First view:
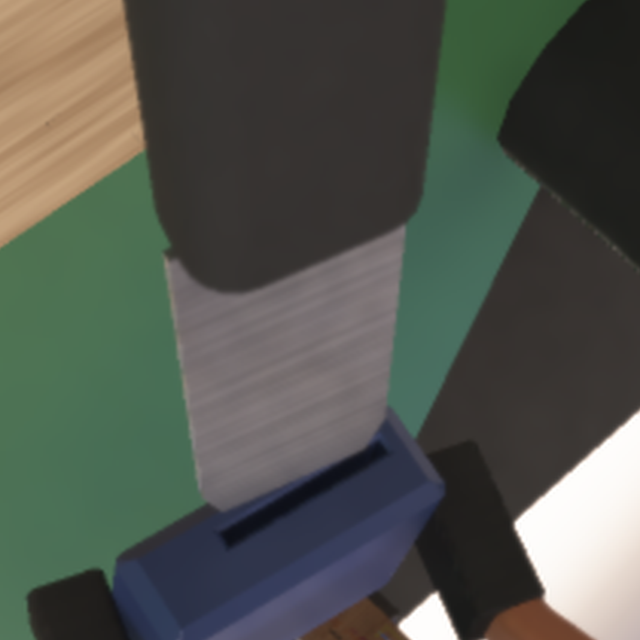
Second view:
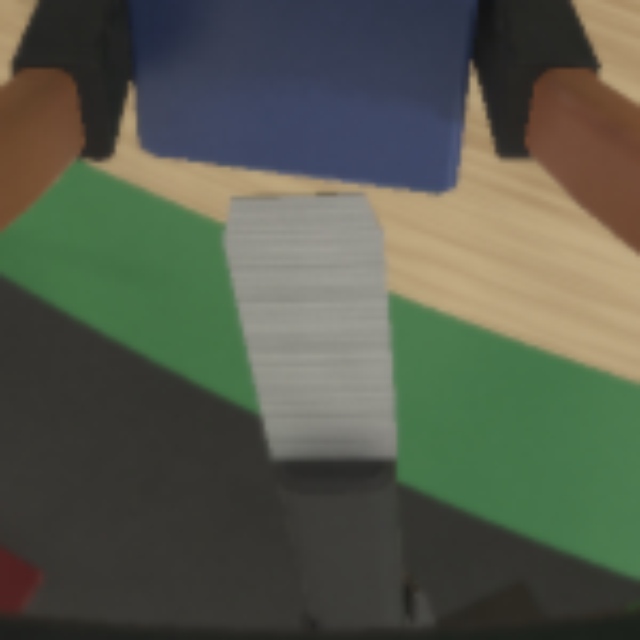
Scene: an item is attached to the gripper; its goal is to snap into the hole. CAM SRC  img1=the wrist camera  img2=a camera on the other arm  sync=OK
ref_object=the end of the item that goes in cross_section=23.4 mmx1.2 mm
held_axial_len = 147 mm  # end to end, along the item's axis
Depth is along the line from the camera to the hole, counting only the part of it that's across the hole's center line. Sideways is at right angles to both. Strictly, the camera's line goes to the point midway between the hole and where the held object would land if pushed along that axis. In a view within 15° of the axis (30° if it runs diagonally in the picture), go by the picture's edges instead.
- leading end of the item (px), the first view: [292, 478]
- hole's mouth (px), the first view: [305, 490]
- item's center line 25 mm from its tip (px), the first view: [291, 396]
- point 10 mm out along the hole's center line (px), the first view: [316, 463]
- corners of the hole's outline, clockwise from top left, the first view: [219, 531], [379, 437], [388, 451], [228, 545]
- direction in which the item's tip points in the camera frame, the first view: [0.00, 0.34, 0.94]
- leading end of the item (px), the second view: [297, 195]
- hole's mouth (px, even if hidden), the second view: [275, 141]
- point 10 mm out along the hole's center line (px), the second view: [274, 199]
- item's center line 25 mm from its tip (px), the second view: [313, 311]
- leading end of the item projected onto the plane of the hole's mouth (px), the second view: [297, 144]
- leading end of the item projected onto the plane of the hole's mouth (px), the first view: [283, 501]

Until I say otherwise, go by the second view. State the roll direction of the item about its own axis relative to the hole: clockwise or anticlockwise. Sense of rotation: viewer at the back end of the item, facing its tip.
clockwise

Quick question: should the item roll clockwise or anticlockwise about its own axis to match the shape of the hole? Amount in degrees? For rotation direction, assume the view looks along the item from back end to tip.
7.9 degrees anticlockwise

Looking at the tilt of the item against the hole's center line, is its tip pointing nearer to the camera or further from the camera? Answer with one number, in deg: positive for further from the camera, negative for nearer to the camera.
-3.9

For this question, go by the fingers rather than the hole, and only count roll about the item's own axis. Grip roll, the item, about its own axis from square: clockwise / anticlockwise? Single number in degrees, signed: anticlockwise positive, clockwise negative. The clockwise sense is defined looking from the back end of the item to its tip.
24.7

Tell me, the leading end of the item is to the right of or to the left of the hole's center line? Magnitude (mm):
3.1 mm right

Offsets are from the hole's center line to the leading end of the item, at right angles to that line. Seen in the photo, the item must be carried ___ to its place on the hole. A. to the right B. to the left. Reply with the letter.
B

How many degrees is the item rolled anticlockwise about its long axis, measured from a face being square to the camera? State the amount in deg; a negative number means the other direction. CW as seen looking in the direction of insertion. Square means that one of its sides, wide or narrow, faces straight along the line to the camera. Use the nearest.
9.0
